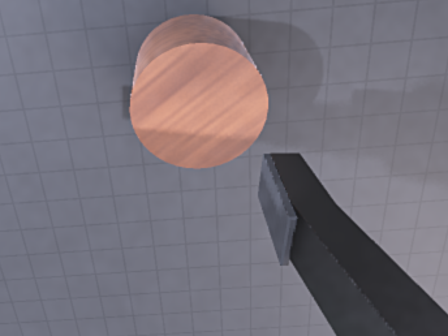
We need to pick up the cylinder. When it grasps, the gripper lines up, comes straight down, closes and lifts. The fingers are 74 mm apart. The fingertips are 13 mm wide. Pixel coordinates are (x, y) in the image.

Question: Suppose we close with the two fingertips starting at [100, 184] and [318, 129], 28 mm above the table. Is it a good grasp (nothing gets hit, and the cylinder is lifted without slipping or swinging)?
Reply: No.
